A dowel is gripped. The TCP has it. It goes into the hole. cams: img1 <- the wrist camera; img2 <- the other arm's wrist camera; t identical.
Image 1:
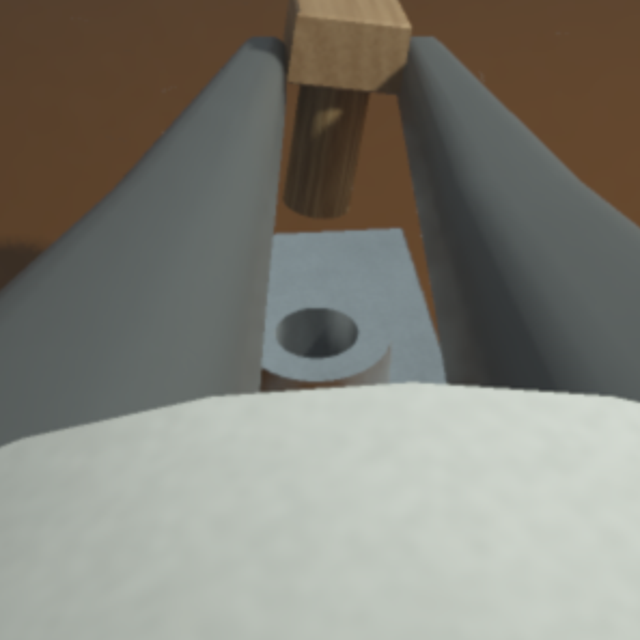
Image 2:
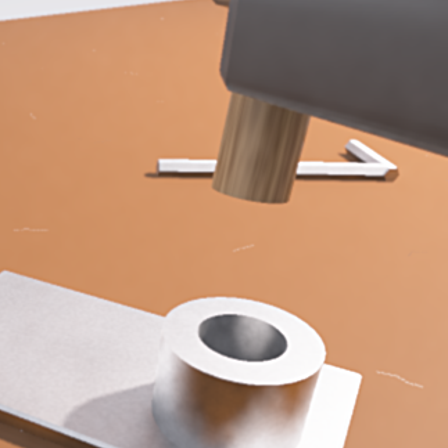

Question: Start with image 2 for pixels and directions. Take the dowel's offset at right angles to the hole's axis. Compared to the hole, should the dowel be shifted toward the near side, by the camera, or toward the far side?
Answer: Toward the near side, 0.8 mm.
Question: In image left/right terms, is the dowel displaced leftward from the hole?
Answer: Yes
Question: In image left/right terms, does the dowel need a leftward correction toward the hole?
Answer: No
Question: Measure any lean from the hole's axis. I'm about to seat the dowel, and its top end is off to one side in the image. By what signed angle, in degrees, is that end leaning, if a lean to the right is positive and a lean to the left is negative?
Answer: 2°
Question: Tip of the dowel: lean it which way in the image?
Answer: Right
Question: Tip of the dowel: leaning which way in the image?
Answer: Left
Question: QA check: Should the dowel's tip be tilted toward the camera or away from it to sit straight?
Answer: The tip should be tilted 8° away from the camera.
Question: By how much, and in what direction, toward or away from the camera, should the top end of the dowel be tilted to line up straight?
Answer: 8° toward the camera
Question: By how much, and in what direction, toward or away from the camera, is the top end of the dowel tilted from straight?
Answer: 8° away from the camera
